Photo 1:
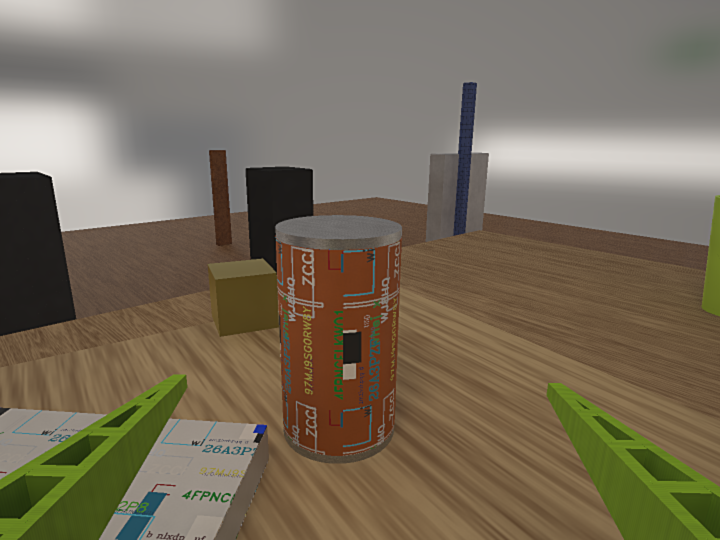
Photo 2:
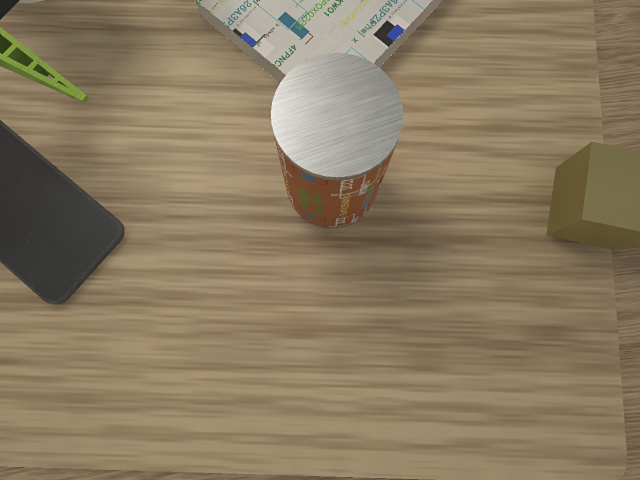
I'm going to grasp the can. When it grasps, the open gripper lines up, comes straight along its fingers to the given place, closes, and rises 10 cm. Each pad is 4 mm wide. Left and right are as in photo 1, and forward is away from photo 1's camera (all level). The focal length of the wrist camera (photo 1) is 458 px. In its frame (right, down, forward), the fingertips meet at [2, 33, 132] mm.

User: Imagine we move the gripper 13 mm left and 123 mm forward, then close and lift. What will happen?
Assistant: It's held firmly, and lifts cleanly.

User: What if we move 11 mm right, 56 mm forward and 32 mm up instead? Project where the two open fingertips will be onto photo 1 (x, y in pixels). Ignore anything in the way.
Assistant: [259, 233] and [528, 238]

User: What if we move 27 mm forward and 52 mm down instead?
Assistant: [225, 467] and [501, 474]

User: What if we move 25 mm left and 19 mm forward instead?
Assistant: [130, 351] and [446, 357]

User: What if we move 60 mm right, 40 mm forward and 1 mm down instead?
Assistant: [385, 331] and [666, 337]

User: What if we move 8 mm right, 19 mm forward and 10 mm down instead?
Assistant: [234, 380] and [545, 387]

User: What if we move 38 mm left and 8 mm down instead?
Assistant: [60, 403] and [413, 412]

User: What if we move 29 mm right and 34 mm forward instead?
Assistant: [301, 333] and [591, 339]
